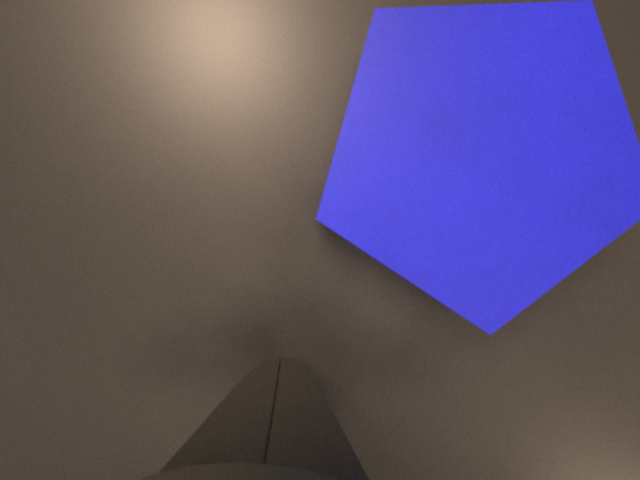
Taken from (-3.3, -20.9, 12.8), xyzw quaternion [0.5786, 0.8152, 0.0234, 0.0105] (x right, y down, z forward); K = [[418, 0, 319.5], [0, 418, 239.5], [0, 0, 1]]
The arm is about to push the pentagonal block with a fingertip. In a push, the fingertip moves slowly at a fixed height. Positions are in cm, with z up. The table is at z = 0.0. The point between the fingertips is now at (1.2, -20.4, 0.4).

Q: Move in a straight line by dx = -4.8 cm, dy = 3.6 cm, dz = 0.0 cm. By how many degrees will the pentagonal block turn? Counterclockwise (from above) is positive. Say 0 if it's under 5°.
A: 16
